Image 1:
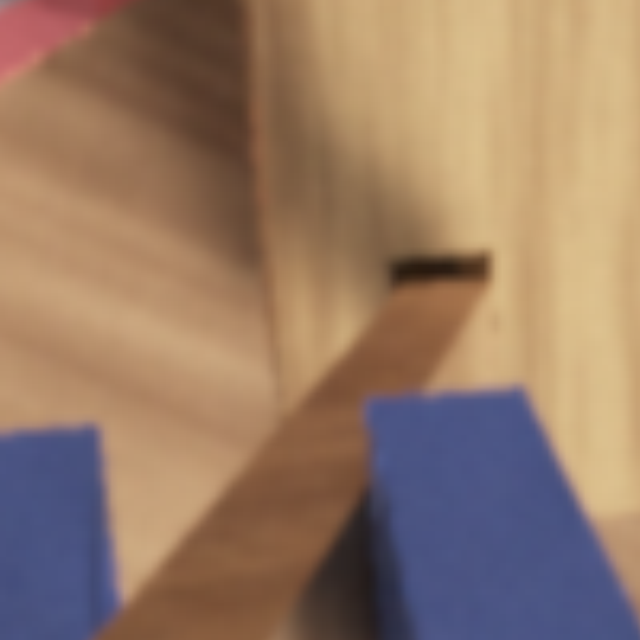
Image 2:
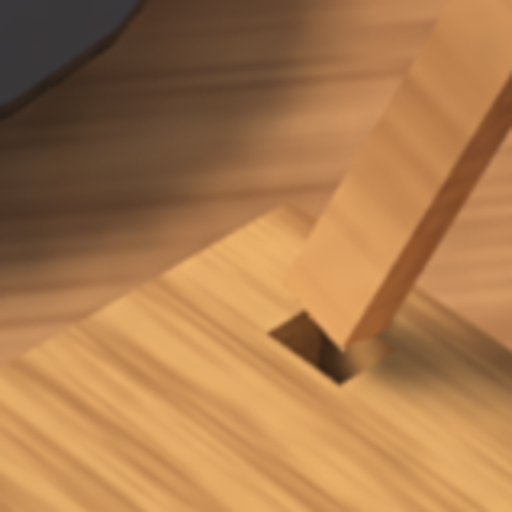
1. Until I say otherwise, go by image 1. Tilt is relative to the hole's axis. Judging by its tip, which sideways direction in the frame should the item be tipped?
Left
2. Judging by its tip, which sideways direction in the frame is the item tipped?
Right
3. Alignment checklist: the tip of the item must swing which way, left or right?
left
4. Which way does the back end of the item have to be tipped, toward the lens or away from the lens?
Away from the lens
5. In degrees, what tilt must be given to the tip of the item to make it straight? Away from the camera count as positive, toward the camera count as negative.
-19°
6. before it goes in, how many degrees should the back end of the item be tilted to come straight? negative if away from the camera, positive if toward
-19°
